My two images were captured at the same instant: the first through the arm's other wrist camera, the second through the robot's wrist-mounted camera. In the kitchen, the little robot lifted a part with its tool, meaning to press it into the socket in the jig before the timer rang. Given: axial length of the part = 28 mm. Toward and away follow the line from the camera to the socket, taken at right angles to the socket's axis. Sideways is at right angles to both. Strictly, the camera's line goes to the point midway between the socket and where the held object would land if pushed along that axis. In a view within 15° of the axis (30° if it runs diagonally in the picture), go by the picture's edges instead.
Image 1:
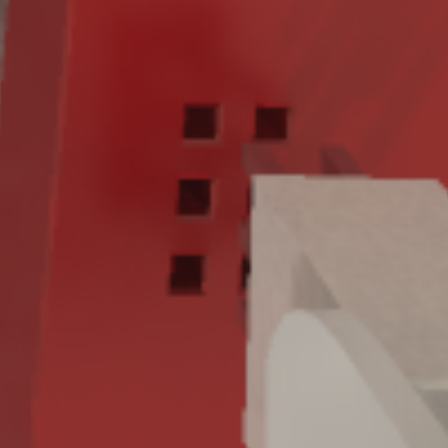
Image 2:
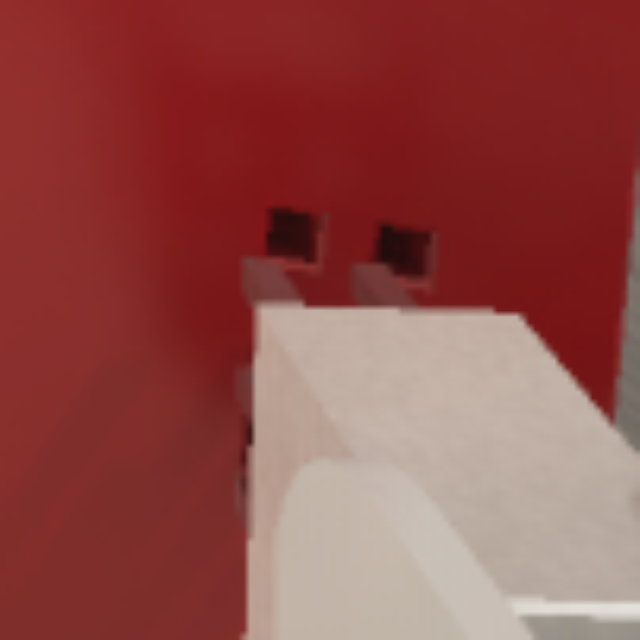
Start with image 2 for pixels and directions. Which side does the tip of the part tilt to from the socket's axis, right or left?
Left
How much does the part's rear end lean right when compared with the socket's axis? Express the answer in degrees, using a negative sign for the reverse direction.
+8
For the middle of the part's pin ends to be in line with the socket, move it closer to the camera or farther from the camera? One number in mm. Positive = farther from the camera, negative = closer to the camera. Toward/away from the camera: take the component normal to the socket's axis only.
+1
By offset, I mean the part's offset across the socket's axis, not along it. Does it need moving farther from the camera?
Yes.
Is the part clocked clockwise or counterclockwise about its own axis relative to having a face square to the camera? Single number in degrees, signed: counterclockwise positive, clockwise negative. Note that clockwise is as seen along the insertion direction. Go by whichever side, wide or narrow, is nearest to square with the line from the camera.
-34
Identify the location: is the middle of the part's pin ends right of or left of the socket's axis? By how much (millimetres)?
Left, 2 mm
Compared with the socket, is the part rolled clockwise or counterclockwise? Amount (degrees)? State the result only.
Counterclockwise, 3°
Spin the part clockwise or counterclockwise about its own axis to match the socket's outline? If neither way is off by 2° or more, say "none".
Clockwise
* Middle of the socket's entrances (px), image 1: (231, 199)
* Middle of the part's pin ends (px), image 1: (290, 233)
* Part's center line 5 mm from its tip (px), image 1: (319, 278)
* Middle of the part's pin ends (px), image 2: (309, 385)
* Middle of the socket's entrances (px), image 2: (339, 352)
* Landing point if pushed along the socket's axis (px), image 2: (291, 341)
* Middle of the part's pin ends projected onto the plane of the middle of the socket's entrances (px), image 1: (261, 202)
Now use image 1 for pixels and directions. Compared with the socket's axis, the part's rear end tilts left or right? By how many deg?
Left, 6°
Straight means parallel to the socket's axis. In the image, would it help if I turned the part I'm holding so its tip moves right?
No
